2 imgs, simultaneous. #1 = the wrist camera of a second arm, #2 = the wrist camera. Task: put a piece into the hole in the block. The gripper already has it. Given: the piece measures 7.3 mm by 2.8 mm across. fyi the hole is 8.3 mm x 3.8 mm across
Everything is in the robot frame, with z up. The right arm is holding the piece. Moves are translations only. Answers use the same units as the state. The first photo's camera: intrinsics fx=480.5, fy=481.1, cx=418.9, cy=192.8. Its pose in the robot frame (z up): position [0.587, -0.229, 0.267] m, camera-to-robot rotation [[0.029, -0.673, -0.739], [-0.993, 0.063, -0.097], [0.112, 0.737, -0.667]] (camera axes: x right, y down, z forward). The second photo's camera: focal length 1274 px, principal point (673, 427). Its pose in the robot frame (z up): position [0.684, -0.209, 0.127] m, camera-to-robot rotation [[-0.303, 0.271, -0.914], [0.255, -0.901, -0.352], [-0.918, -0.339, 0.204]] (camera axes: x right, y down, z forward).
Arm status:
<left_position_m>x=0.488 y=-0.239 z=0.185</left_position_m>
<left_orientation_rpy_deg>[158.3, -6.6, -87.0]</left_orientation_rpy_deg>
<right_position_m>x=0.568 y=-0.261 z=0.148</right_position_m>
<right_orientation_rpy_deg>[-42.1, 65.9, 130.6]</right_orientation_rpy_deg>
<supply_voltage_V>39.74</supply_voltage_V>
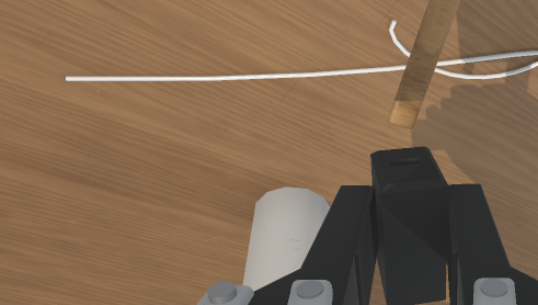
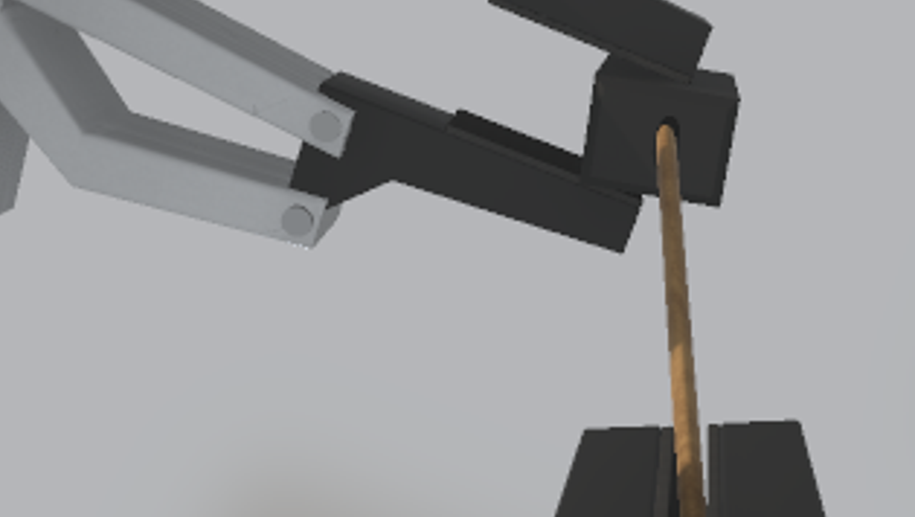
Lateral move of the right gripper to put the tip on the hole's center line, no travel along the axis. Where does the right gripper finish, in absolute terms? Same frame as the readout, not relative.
x=0.568 y=-0.262 z=0.148

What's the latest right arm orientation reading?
[-42.1, 65.9, 130.6]

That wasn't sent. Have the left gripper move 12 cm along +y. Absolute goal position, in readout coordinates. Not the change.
x=0.488 y=-0.119 z=0.185
